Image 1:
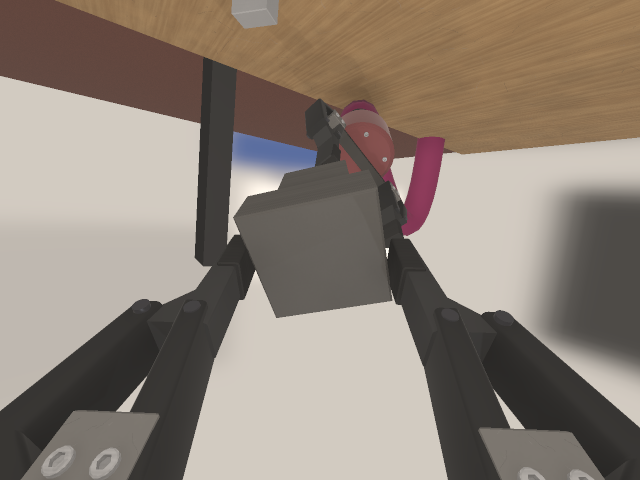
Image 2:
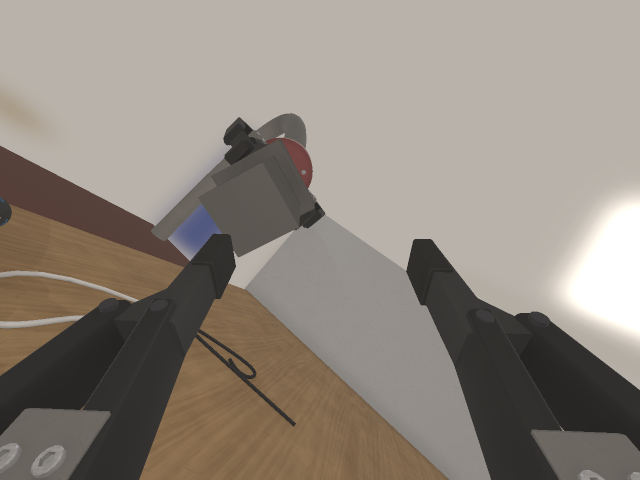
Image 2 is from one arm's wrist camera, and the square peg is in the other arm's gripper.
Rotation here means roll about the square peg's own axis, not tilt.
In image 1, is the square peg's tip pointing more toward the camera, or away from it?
Away

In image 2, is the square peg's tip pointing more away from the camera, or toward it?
Toward

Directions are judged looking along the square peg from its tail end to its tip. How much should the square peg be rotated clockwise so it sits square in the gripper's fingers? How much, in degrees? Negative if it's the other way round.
14
